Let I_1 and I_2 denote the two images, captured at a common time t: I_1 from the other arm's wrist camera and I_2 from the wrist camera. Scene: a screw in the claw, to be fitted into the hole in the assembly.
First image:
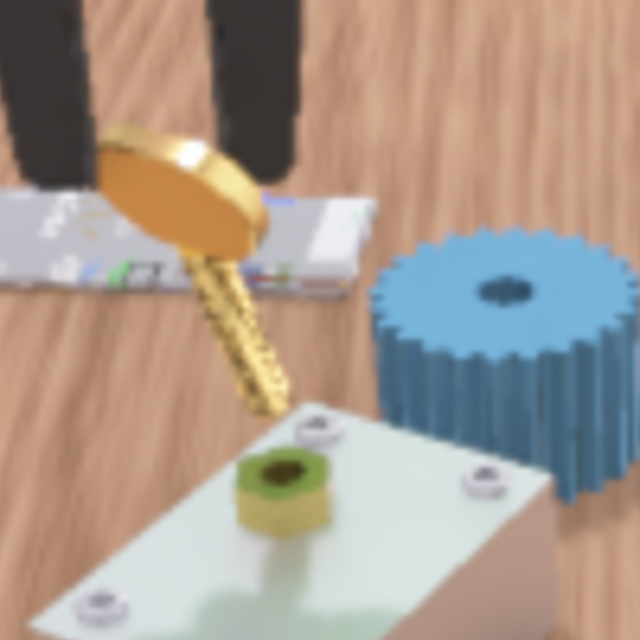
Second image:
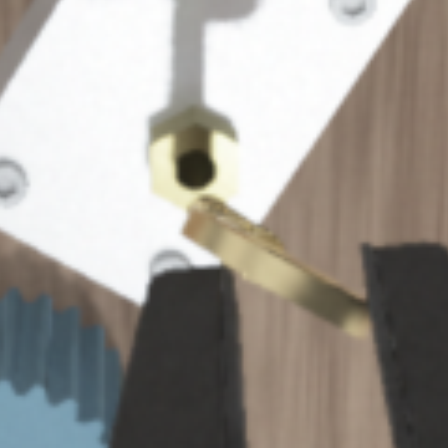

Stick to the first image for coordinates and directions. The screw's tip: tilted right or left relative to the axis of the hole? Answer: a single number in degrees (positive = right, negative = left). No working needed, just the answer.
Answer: 11
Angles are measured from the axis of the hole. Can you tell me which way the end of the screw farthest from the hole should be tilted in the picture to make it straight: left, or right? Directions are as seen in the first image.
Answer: Right
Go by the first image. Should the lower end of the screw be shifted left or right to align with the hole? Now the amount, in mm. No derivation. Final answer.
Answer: Right, 0.5 mm
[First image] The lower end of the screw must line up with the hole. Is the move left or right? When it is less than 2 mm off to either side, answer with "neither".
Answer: neither
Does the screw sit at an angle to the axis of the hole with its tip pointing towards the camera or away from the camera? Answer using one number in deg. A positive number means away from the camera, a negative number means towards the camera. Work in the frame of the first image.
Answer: 17
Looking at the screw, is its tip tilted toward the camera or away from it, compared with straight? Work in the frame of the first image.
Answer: away
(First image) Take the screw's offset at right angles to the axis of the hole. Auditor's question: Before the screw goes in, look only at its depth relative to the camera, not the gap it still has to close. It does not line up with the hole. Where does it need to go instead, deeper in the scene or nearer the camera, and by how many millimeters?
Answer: Nearer the camera, 1.7 mm
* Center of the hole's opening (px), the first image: [282, 472]
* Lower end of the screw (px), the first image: [268, 402]
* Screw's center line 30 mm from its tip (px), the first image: [183, 204]
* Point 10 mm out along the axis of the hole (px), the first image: [272, 393]
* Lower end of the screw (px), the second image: [206, 216]
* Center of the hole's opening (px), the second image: [195, 170]
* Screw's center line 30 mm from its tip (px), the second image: [274, 267]
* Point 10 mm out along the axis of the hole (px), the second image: [200, 211]
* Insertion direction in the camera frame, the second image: [0.00, -0.23, 0.97]
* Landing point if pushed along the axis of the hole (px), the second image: [202, 183]
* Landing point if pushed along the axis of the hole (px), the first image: [276, 464]
